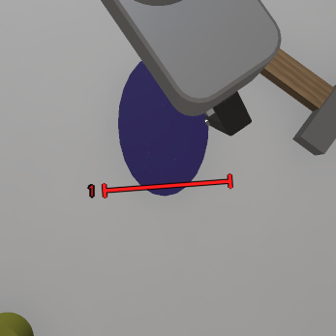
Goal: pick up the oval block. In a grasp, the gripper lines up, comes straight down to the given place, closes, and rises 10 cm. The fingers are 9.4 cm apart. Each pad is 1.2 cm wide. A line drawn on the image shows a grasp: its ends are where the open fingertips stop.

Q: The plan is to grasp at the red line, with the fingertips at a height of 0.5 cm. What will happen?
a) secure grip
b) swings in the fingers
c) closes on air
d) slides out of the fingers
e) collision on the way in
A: d
